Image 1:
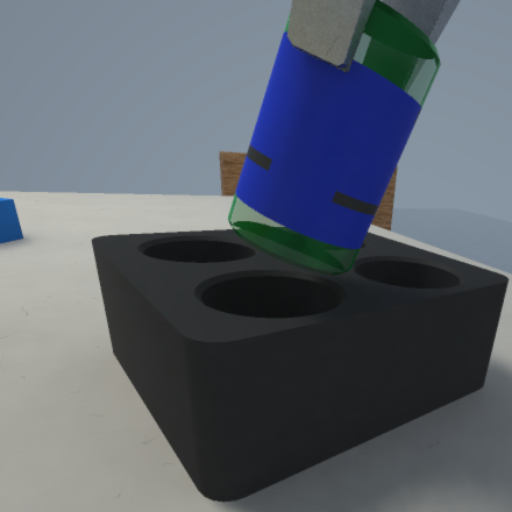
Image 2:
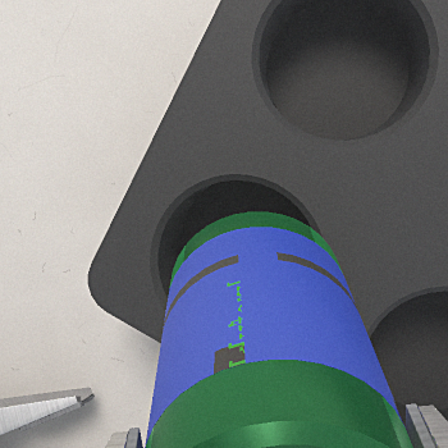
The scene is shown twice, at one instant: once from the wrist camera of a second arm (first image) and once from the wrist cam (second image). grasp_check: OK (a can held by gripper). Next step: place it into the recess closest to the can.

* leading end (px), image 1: (290, 247)
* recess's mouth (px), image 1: (273, 290)
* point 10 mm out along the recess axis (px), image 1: (273, 262)
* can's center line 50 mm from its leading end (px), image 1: (345, 99)
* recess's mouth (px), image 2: (236, 263)
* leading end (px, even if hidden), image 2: (255, 286)
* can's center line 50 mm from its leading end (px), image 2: (273, 437)
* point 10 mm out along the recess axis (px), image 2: (232, 271)
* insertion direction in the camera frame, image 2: [0.14, 0.00, 0.99]
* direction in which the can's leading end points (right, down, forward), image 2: [-0.01, -0.30, 0.95]
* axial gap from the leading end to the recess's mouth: 14.8 mm
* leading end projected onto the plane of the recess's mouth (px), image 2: (260, 273)
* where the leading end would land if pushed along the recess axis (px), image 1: (290, 287)
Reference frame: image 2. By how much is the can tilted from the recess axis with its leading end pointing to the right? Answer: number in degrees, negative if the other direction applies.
-8
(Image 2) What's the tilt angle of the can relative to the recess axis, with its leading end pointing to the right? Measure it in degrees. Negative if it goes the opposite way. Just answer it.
-8
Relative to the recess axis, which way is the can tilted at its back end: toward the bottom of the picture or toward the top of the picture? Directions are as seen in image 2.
down
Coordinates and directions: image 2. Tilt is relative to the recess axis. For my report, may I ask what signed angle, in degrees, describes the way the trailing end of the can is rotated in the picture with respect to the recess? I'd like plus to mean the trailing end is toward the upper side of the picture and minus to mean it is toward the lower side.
-17°
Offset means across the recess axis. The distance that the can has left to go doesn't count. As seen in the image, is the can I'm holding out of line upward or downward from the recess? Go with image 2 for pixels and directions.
downward
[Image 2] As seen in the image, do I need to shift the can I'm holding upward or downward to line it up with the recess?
upward
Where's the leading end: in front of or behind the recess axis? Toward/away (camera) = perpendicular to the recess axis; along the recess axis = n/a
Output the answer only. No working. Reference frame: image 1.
behind
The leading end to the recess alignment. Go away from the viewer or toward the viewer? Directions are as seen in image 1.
toward
